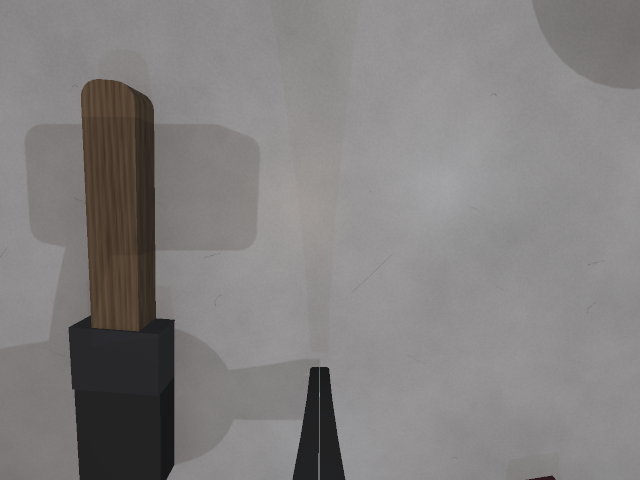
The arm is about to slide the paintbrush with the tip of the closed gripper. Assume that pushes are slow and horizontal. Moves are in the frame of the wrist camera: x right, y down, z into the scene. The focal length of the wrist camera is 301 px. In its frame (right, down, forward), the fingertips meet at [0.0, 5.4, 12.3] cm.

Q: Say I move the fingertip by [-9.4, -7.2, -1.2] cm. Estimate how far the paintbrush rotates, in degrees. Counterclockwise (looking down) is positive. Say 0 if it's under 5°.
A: 20
